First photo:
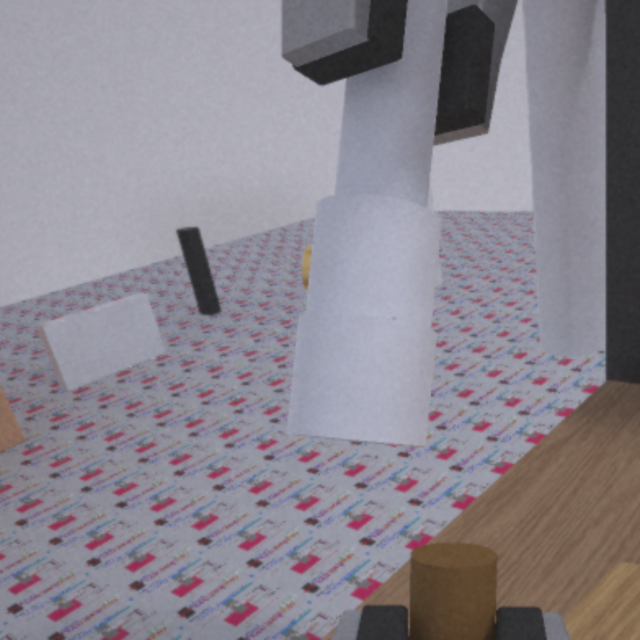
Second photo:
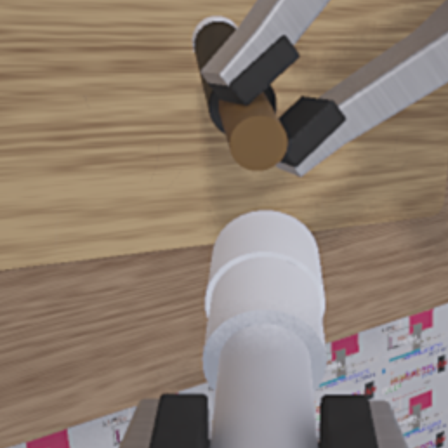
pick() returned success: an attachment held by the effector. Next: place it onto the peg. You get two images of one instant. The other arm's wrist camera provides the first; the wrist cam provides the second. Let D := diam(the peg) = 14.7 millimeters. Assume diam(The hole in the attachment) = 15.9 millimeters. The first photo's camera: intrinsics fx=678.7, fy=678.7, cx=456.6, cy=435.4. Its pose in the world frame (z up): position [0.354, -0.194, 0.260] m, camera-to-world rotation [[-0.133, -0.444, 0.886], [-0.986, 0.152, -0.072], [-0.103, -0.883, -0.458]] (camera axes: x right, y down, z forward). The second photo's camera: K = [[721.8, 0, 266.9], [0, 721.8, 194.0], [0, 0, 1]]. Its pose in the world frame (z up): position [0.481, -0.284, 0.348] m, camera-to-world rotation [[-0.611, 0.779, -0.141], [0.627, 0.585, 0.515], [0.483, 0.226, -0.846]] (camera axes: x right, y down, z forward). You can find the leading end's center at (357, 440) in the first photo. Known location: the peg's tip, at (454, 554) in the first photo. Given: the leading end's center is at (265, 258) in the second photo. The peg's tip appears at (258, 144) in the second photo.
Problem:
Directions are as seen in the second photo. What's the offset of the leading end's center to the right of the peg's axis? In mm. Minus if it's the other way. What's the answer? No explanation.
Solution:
-7.6
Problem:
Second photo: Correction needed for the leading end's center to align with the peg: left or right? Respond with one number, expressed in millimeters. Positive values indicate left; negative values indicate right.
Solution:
-7.6
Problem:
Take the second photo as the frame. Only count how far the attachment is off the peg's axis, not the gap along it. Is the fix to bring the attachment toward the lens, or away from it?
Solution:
Toward the lens, 22.3 mm.
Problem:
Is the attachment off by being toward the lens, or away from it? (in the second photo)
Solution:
Away from the lens, 22.3 mm.
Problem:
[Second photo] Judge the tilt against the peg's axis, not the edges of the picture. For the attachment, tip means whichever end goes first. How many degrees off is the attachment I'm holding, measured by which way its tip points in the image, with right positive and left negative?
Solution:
7.8°
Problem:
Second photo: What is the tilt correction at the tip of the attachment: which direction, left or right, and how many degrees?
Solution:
Left, 7.8°
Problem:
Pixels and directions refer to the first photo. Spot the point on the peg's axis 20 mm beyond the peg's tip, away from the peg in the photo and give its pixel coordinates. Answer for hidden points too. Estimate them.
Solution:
(456, 436)
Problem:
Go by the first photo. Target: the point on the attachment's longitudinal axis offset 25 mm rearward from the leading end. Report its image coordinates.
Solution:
(370, 307)
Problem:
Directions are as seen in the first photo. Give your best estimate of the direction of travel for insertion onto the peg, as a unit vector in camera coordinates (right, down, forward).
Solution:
[-0.02, 0.99, 0.11]
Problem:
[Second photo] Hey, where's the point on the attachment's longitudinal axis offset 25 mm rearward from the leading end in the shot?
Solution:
(265, 314)
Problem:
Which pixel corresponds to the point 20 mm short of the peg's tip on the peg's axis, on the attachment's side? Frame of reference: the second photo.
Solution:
(269, 171)
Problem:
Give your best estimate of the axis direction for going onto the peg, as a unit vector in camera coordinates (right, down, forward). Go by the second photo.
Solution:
[-0.14, -0.38, 0.92]
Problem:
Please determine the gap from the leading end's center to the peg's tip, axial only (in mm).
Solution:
17.1
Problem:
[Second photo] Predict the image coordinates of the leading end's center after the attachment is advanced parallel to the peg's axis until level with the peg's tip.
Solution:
(256, 229)
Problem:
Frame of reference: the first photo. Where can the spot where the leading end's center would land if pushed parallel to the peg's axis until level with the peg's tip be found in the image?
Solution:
(356, 530)
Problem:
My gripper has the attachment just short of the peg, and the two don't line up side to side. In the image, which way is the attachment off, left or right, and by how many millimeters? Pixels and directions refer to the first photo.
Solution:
Left, 17.4 mm
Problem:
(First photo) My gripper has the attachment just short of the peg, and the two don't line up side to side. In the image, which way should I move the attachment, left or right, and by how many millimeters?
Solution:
Right, 17.4 mm
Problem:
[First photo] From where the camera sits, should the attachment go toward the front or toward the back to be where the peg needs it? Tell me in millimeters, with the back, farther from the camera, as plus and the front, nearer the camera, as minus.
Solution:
-15.9 mm
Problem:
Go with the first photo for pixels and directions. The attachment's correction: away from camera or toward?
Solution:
Toward the camera.
